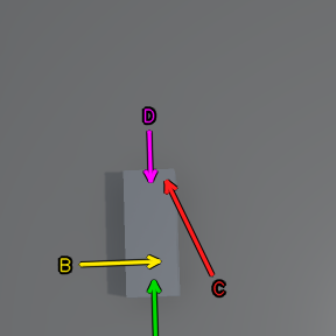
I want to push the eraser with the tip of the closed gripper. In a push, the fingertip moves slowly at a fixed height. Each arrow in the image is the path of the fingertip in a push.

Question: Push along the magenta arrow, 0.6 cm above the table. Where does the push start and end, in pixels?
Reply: From (149, 131) to (150, 180)

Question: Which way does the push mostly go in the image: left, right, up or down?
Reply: down

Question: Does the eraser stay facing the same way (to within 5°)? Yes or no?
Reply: Yes
